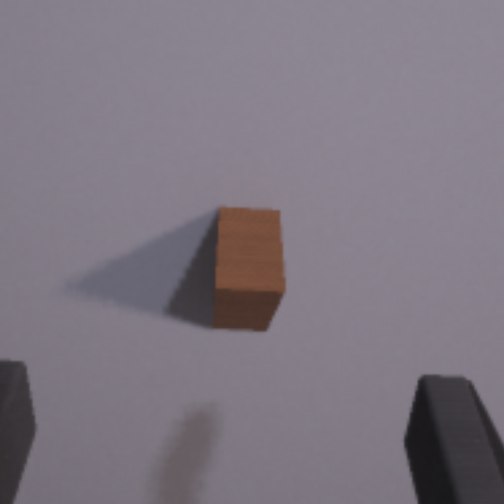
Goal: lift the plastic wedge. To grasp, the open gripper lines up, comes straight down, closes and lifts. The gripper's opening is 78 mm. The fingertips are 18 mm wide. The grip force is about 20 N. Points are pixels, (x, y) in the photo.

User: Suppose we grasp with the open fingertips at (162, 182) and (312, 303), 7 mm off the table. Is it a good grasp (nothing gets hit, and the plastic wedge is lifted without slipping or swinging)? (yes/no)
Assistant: yes
